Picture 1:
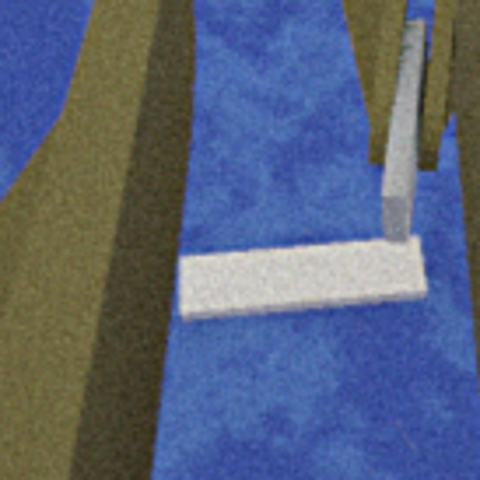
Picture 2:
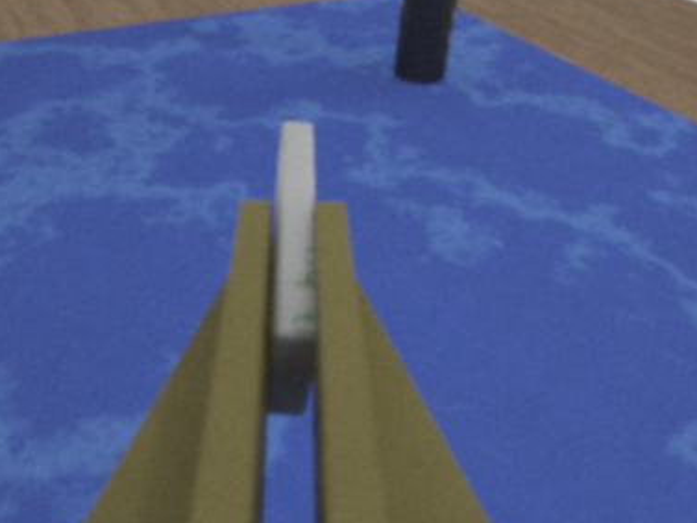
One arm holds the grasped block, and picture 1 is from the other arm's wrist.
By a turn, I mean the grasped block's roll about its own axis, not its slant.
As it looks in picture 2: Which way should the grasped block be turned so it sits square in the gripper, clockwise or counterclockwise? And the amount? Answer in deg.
counterclockwise, 5°

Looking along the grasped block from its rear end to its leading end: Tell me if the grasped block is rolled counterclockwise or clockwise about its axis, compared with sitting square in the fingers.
clockwise
